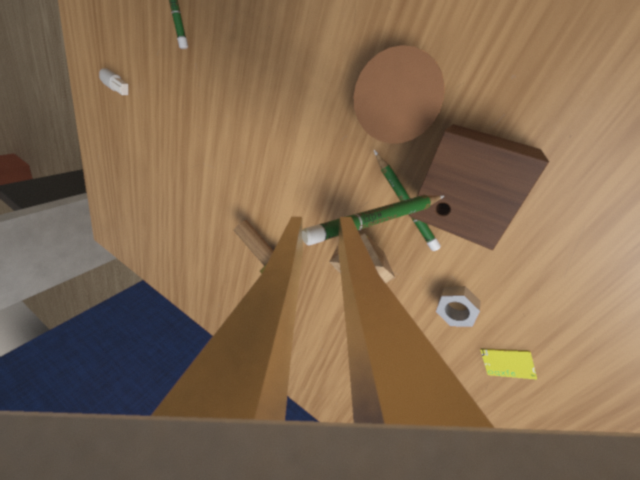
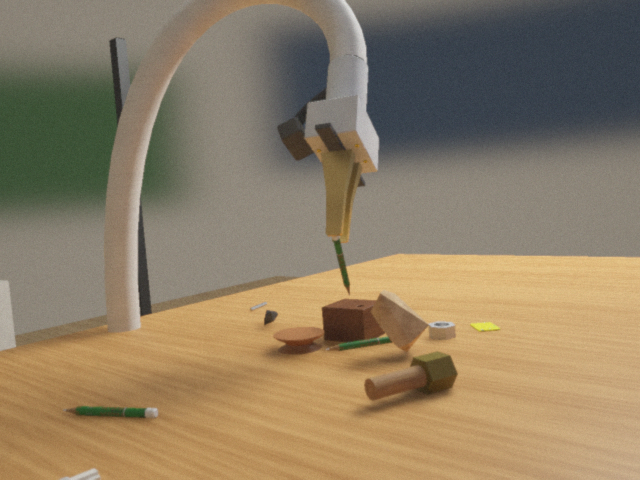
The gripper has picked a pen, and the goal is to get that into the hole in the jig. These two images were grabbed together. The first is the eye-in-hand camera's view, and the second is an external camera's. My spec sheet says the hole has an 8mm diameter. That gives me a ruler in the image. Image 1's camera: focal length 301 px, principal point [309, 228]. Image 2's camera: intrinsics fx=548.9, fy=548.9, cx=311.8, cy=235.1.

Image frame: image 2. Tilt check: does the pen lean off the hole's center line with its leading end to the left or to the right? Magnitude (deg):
7.0° right
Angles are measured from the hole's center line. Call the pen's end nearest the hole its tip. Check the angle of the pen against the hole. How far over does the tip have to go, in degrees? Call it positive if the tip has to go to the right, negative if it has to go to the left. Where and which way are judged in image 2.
-7.0°
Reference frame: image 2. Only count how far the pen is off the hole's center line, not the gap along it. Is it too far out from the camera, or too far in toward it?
Too far out from the camera, 3.7 mm.
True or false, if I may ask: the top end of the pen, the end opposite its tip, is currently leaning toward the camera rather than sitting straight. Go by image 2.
True
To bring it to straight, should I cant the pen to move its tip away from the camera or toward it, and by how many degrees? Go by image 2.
Tip toward the camera, 29.2°
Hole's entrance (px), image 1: [442, 209]
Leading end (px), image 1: [443, 196]
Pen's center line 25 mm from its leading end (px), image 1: [410, 206]
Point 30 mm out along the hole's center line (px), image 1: [433, 228]
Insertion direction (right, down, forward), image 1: [0.50, -0.37, 0.79]
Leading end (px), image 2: [349, 295]
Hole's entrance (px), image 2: [360, 305]
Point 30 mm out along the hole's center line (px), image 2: [358, 279]
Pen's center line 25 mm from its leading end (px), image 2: [345, 277]
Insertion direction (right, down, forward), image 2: [0.07, 0.99, 0.07]
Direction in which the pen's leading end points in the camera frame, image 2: [0.21, 0.82, 0.53]
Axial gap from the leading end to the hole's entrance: 12.0 mm
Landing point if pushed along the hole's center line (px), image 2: [350, 305]
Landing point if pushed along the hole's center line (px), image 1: [446, 190]
